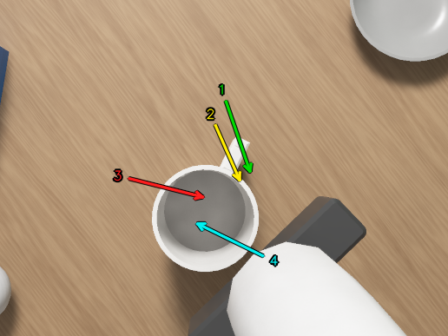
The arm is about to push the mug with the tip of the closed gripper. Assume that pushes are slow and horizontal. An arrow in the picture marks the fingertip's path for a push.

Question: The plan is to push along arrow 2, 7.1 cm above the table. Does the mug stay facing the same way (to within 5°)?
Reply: No

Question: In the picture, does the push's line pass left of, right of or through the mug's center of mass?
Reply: Right of it

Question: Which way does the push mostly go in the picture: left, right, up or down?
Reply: down

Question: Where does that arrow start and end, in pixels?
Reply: From (215, 125) to (239, 179)
